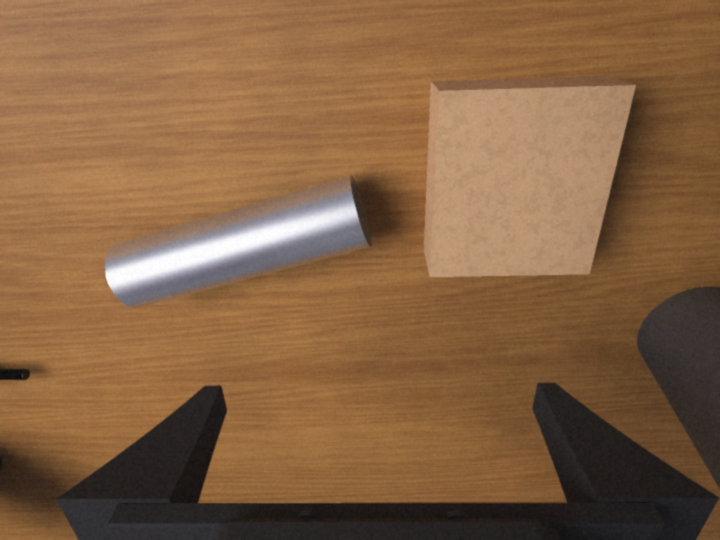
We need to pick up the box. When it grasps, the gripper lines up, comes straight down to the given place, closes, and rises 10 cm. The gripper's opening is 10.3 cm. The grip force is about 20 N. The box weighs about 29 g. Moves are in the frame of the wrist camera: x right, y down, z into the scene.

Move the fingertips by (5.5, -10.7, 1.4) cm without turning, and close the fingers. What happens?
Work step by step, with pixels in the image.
Open fingertips: (385, 93) and (672, 85)
Their height above the table: 1.3 cm
Way in: clear.
The fingers overlap it by 1.1 cm from their tips.
Width at the pads: 6.5 cm
Once gripped, the pads press on it head-on.
Weight: about 29 g
Center of mass: (512, 181), 3.5 cm horizontally from the middle of where it's gripped
The pads can hold that.
Answer: It's held firmly, and lifts cleanly.

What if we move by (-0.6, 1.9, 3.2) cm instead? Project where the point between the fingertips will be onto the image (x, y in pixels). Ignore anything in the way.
(360, 422)

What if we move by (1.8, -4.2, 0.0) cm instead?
(432, 270)

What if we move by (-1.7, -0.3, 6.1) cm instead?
(336, 353)

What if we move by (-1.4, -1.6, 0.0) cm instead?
(335, 347)

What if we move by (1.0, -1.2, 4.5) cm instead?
(397, 340)

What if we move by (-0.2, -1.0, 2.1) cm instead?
(369, 353)

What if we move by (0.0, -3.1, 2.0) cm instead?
(376, 299)

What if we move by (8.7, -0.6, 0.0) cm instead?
(640, 376)
